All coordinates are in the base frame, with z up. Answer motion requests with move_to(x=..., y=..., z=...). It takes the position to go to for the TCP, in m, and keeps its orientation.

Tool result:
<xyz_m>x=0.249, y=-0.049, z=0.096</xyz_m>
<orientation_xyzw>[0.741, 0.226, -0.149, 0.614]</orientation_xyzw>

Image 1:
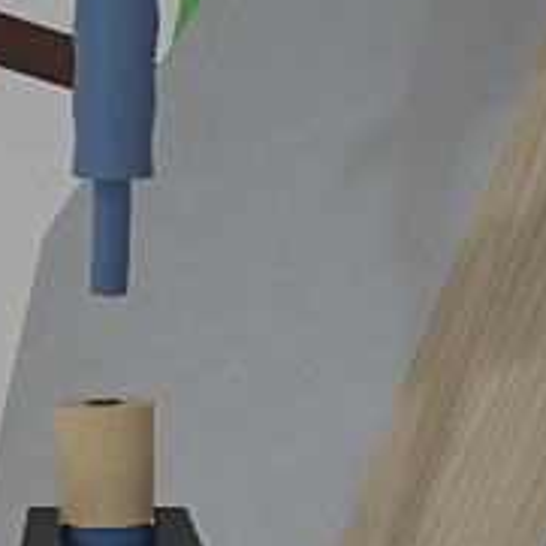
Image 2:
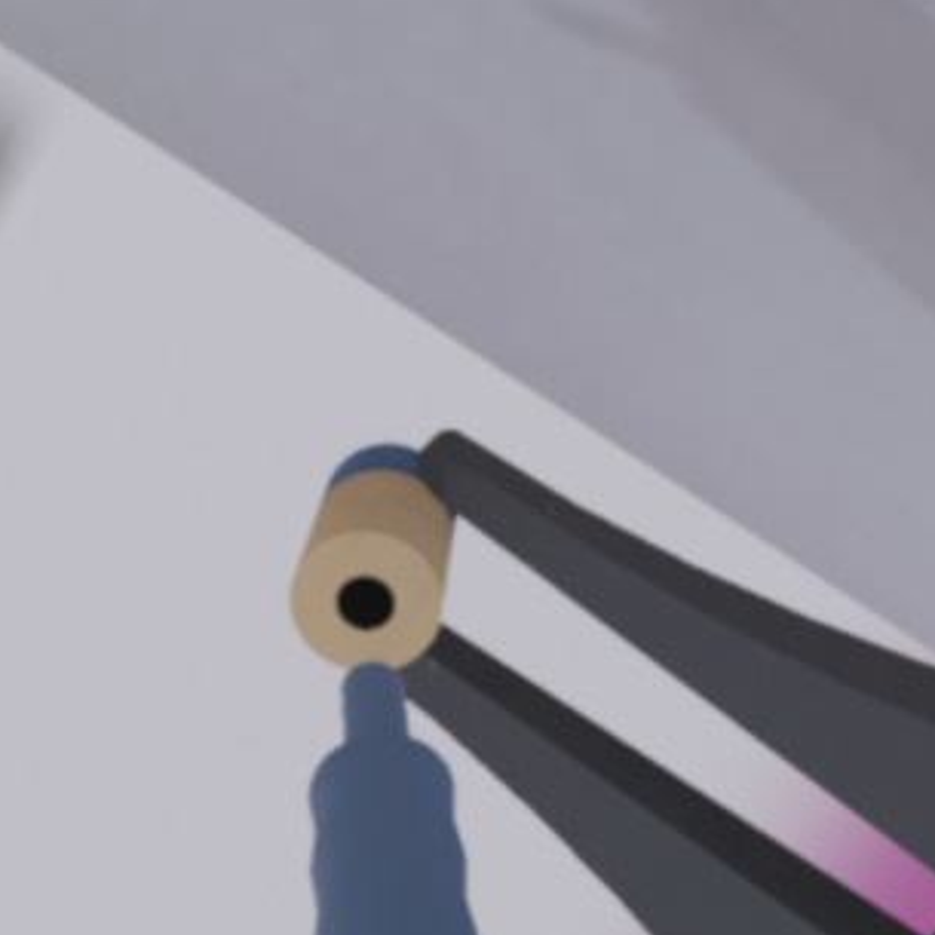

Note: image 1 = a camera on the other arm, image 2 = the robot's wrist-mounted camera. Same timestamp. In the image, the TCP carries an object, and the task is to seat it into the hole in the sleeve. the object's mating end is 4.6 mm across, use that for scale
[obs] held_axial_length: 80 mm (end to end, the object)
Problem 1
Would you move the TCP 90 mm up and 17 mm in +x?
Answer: move_to(x=0.266, y=-0.049, z=0.186)

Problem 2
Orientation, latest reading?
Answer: [0.741, 0.226, -0.149, 0.614]
